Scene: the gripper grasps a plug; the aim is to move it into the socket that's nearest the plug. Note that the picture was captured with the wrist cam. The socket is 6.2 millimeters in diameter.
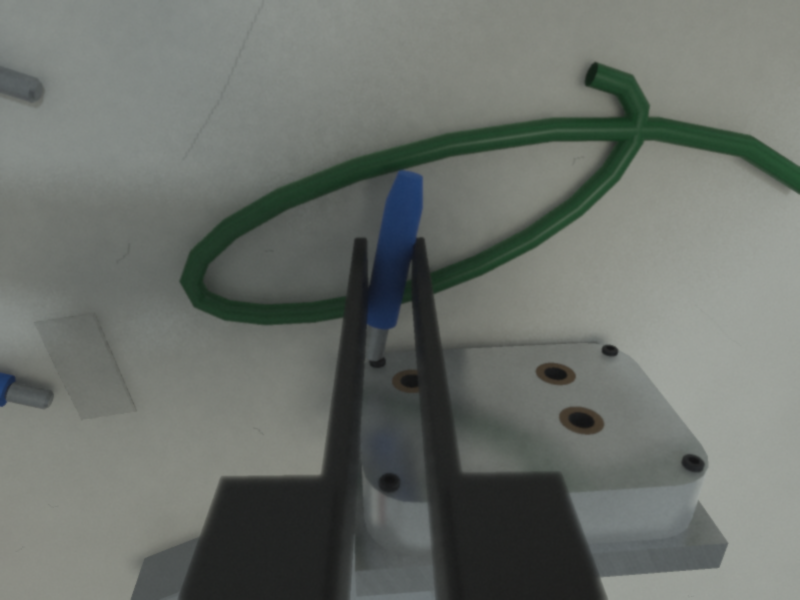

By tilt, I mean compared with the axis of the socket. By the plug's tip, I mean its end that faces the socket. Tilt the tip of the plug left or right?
Right
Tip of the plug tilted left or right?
Left
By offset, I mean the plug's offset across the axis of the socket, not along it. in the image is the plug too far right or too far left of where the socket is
too far left
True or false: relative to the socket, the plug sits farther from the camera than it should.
True
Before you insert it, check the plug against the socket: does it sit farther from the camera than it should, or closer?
Farther
